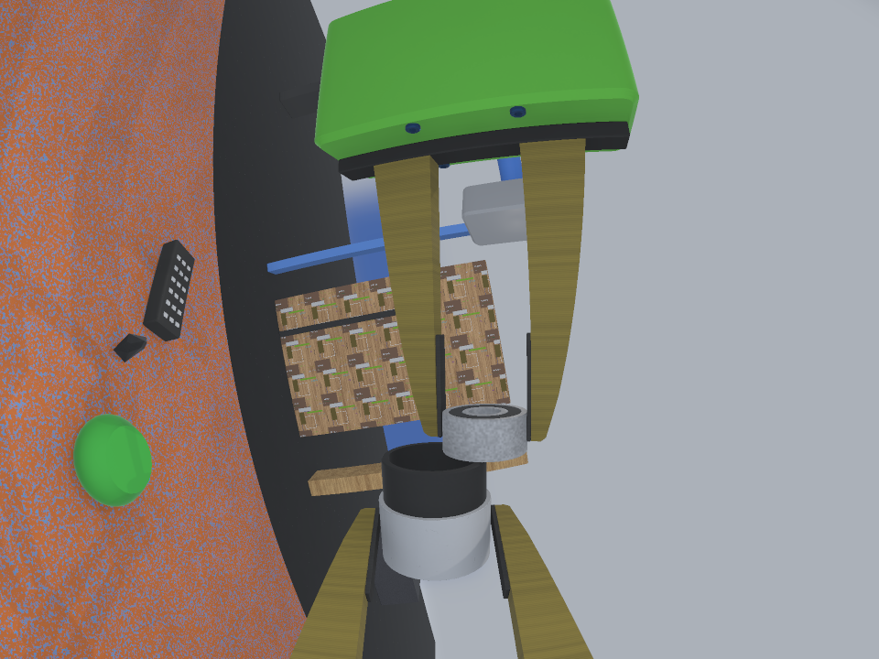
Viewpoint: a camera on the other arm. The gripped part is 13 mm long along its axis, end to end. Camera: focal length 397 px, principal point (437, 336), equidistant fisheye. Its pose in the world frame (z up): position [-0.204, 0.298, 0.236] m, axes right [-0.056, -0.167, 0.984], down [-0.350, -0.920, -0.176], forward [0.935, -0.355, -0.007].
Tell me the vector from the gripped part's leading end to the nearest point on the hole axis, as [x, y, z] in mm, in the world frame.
[-4.1, 4.3, -16.7]
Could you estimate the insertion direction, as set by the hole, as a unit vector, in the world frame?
[-0.34, -0.93, -0.16]
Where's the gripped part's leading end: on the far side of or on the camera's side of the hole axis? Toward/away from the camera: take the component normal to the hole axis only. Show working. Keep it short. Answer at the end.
Leading end at (485, 449), hole at (433, 455)
Gap along the axis ≈ 0.1 mm
Pushed straight in, it lands at (485, 449)
Its miss has a component of 5.6 px away from the camera
Scale that way ≈ 0.91 px/mm
Offset = 5.6 / 0.91 = 6.2 mm
So: far side
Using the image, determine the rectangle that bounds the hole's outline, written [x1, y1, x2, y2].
[388, 443, 479, 471]
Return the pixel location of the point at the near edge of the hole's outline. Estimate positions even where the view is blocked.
(430, 471)
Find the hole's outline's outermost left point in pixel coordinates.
(388, 455)
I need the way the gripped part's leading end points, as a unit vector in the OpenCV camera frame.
[0.02, 1.00, 0.01]
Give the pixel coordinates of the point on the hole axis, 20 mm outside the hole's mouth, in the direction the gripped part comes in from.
(432, 394)
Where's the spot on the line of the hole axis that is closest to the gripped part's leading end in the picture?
(433, 455)
